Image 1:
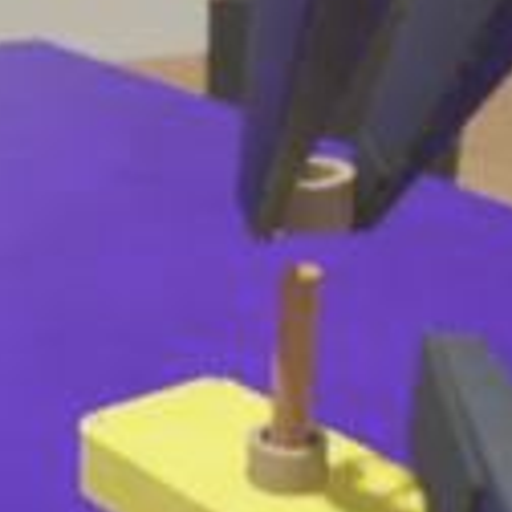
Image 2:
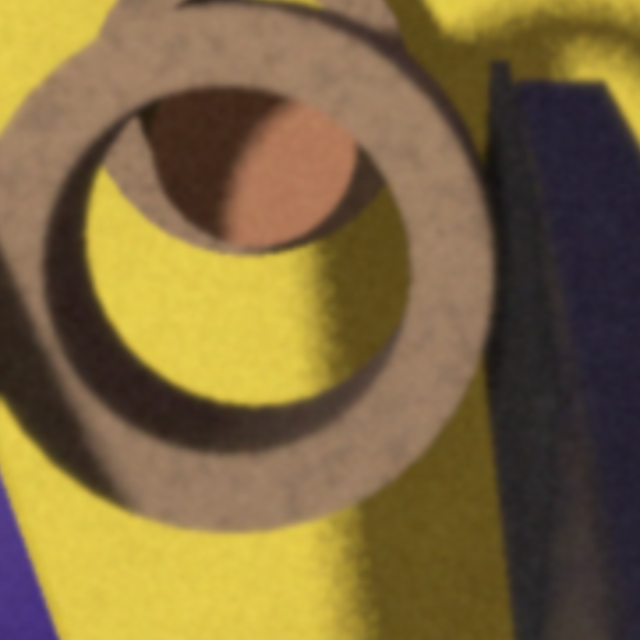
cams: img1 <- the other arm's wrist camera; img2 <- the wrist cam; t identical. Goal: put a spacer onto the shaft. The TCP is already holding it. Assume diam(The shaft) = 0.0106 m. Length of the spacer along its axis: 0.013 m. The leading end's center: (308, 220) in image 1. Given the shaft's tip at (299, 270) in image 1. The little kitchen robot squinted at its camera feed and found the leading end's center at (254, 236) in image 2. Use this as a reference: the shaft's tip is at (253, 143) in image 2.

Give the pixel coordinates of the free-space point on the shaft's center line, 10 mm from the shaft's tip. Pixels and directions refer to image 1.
(301, 233)
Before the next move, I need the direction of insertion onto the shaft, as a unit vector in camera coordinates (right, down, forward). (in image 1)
[-0.01, 0.93, 0.36]
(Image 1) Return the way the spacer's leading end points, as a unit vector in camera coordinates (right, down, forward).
[0.09, 0.91, 0.39]
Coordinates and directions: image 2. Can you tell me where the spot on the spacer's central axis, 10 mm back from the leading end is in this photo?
(231, 263)
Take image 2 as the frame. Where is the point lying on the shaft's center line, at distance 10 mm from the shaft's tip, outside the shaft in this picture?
(254, 159)
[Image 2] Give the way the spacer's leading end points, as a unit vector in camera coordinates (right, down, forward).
[0.12, -0.04, 0.99]
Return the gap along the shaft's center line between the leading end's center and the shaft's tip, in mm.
14.2 mm
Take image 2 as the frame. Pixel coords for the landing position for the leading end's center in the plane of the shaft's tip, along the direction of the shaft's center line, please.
(252, 207)
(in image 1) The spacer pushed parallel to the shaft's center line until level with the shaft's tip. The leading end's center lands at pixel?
(304, 274)
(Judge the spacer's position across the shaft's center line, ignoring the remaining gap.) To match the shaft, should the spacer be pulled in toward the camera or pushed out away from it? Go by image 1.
Pushed out
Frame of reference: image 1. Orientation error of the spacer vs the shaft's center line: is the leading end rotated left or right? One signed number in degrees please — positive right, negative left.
5.1
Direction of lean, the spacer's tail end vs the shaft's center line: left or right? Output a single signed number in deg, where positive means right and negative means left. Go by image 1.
-5.1
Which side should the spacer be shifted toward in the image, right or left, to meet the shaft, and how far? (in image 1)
Left, 1.4 mm
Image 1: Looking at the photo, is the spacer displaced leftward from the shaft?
No
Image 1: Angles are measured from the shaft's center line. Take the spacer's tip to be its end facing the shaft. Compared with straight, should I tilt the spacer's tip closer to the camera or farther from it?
Closer to the camera.
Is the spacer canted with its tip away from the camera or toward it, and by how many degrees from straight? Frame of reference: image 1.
Tip away from the camera, 3.1°
